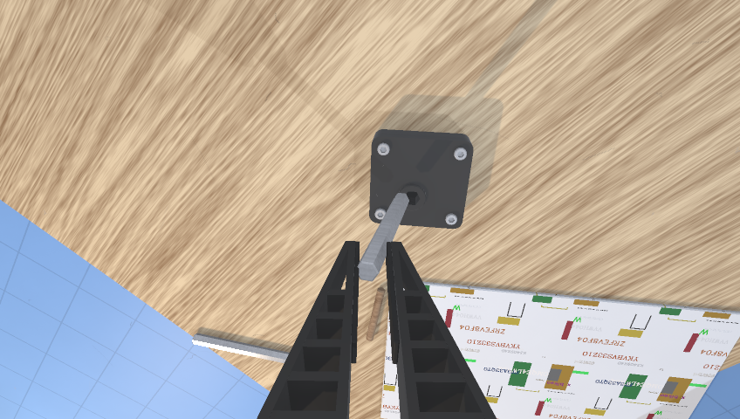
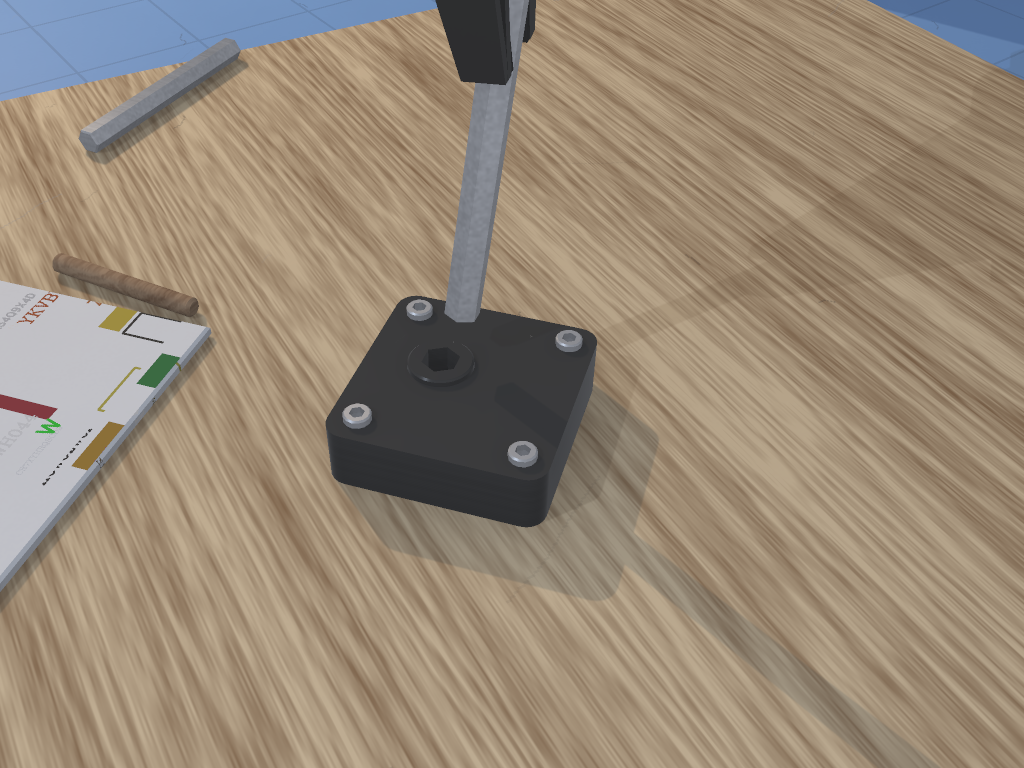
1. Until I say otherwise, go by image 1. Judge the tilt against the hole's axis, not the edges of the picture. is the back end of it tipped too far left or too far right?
left
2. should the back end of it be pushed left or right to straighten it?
right
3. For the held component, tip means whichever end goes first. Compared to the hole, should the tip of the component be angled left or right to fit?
Left.
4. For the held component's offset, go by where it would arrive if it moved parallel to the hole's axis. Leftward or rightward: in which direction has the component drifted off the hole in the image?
Leftward
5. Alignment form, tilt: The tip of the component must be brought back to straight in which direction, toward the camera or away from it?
The tip must be brought back 6° toward the camera.
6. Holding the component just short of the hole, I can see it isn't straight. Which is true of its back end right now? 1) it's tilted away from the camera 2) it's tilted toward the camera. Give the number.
2
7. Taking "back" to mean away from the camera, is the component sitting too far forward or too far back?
too far forward
